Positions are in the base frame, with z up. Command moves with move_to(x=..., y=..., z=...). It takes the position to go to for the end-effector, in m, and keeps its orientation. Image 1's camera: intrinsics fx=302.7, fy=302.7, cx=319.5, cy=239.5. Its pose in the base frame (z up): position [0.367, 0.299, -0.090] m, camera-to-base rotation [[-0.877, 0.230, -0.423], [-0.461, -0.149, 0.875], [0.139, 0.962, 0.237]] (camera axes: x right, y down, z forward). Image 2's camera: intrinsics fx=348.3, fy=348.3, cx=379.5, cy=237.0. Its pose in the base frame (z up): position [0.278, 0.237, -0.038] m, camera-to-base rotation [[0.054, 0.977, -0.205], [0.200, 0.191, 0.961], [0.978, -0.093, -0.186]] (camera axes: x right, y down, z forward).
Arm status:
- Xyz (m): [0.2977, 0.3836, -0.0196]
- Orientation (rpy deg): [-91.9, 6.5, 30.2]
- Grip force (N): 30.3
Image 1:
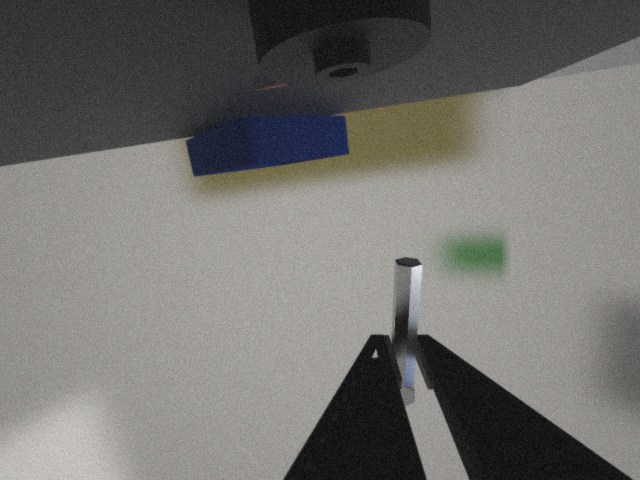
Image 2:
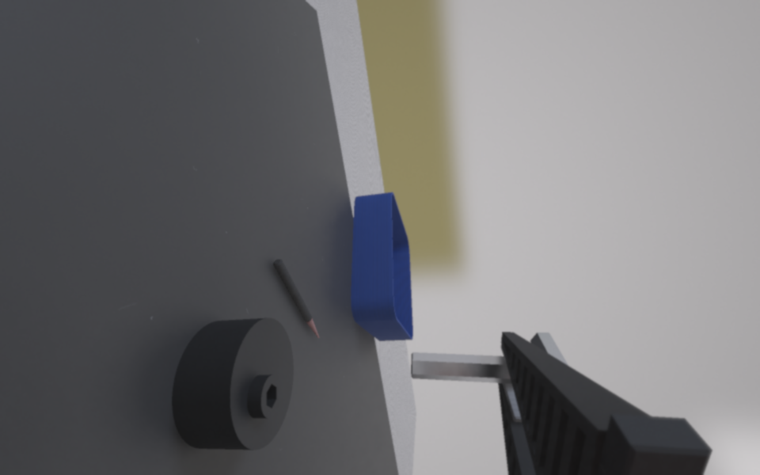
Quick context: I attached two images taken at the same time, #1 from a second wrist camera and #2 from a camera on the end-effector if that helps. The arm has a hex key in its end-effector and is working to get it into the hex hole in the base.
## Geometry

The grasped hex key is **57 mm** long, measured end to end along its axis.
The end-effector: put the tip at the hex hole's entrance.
move_to(x=0.3100, y=0.3922, z=-0.0812)

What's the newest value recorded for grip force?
30.3 N
